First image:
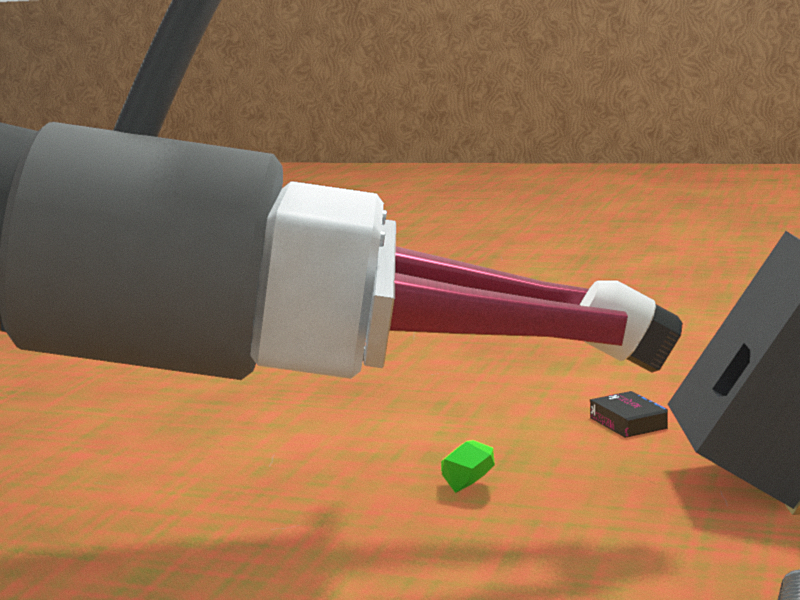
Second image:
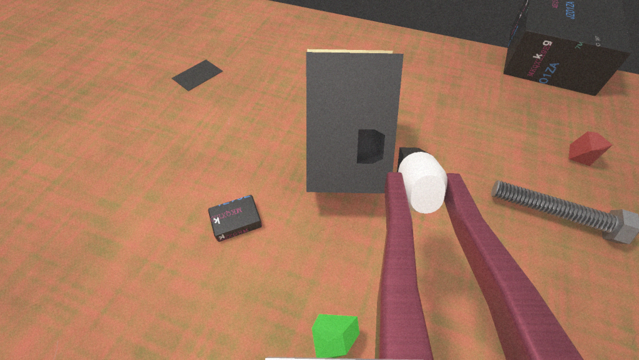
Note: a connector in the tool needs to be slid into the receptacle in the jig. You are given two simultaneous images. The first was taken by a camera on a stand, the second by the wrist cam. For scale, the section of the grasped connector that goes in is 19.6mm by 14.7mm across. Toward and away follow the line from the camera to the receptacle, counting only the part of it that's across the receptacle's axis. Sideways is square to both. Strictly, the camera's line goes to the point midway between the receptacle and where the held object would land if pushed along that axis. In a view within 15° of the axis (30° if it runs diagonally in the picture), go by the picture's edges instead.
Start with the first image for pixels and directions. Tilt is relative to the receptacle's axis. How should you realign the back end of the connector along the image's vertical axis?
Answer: Tilt it up

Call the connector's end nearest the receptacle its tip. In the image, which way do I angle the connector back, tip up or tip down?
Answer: Tip down

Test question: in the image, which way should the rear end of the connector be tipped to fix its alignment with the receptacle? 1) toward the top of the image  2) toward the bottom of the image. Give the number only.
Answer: 1

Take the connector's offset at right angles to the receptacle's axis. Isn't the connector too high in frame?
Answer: No

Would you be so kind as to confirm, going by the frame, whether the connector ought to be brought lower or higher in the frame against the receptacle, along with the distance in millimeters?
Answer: Higher, 3.9 mm

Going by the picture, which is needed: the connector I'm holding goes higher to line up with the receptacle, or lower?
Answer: higher

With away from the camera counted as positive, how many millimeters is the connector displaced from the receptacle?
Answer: -16.2 mm

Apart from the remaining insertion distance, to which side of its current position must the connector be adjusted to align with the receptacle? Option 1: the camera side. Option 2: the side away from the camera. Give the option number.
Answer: 2

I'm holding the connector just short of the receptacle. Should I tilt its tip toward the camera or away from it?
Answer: Away from the camera.
